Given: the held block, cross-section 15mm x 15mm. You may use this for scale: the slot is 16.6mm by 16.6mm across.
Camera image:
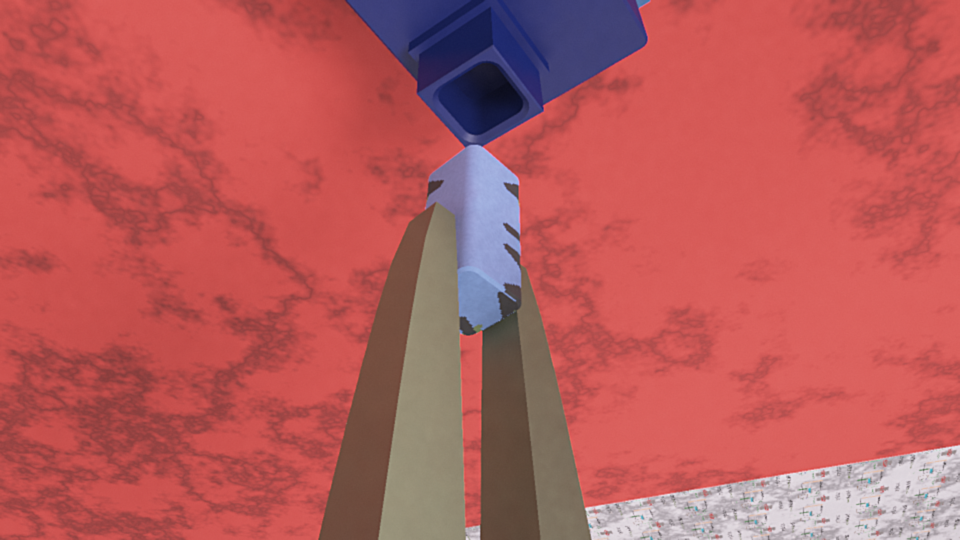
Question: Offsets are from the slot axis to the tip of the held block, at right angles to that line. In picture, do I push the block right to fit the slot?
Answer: Yes
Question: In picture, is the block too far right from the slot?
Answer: No
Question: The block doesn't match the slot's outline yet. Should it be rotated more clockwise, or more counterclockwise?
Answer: It should be rotated more clockwise.
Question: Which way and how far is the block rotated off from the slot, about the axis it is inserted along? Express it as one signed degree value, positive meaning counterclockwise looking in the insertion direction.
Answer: +8°
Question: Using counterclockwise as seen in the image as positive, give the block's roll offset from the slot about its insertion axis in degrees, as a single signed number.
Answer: 8
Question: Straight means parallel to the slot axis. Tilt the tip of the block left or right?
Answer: Left
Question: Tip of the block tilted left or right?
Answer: Right
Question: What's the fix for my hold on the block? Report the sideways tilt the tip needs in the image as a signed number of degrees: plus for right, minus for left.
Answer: -2°
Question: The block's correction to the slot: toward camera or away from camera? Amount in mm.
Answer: Away from camera, 1 mm.
